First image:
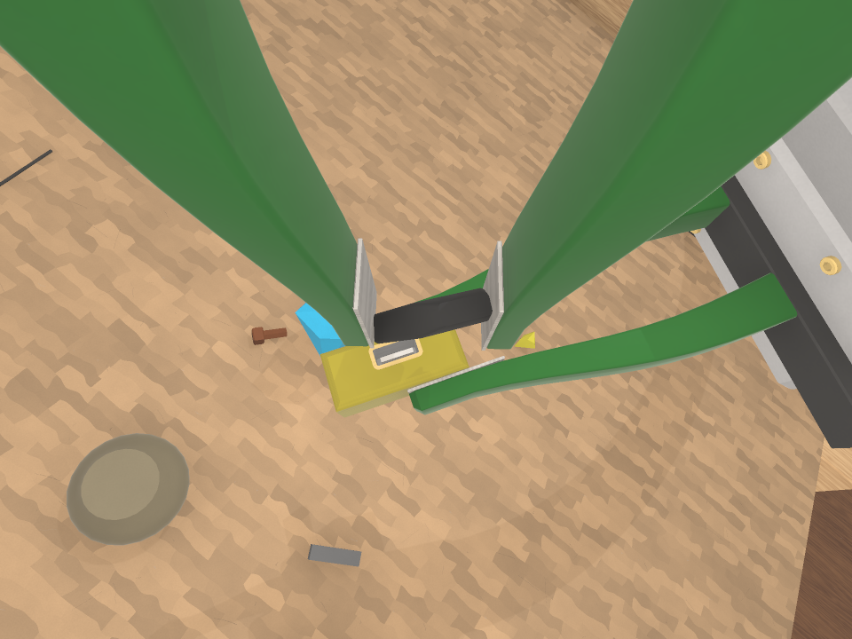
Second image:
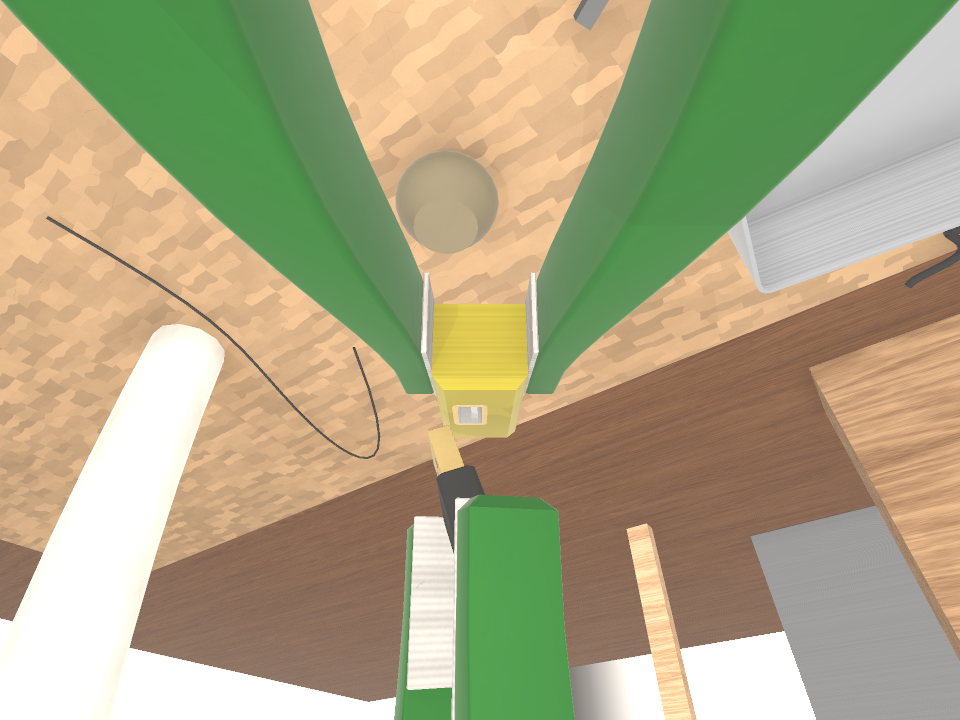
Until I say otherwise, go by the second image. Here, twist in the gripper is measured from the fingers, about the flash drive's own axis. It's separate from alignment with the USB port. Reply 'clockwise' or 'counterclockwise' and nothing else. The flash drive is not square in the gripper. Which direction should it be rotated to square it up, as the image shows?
clockwise
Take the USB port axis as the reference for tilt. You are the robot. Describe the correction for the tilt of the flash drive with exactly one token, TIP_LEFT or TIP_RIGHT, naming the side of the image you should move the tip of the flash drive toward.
TIP_RIGHT
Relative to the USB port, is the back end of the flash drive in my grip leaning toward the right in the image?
Yes
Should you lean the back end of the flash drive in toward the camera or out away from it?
away
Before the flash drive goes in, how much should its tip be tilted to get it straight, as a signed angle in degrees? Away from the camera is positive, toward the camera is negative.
-23°
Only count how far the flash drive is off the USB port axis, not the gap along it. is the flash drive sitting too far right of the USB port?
no
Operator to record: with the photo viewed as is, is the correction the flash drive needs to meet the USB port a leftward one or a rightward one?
Rightward
